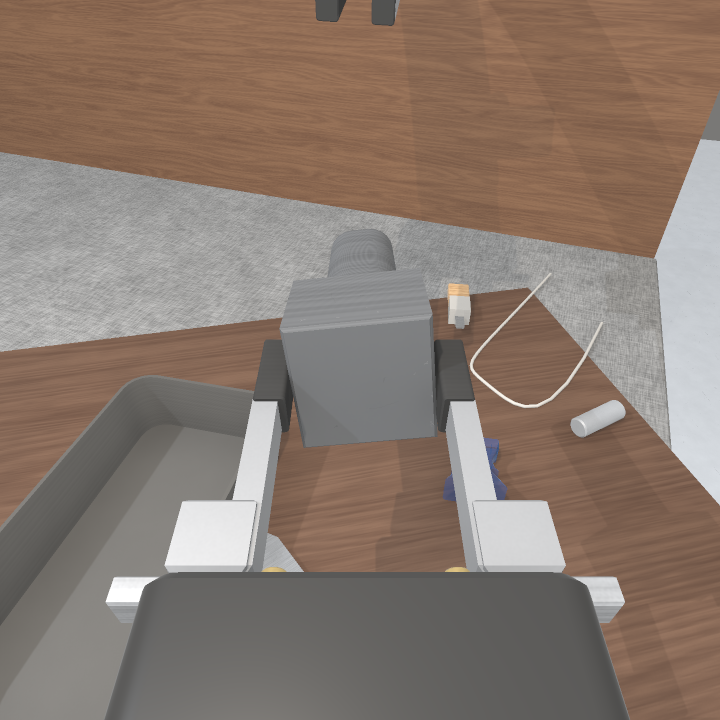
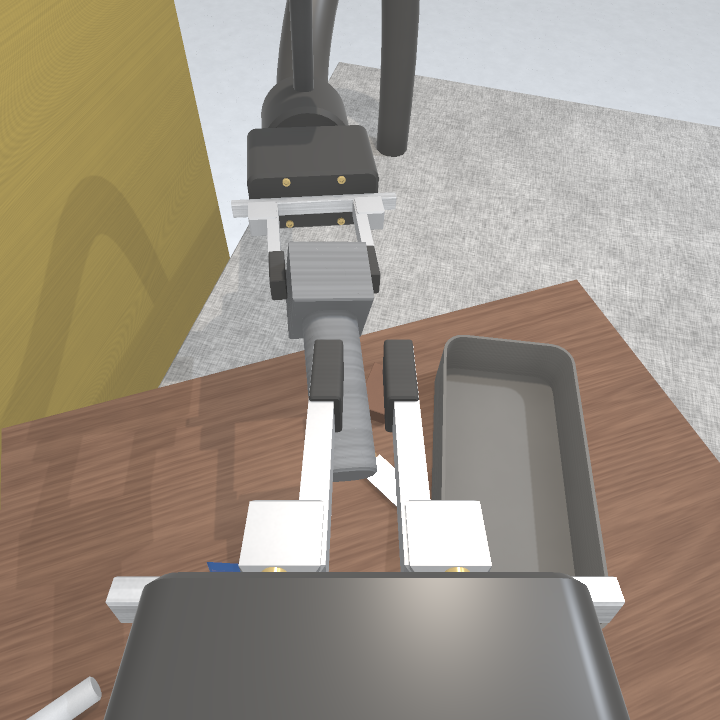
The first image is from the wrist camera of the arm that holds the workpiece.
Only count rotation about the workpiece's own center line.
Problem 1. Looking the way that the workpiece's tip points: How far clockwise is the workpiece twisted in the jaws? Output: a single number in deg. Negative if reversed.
-6

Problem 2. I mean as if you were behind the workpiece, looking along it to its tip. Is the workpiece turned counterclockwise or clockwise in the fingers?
Counterclockwise

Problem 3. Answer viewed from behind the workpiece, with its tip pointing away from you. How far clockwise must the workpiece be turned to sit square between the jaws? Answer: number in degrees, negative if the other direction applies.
6

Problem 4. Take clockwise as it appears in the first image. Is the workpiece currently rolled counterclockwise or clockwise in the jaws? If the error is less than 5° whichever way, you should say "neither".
Counterclockwise
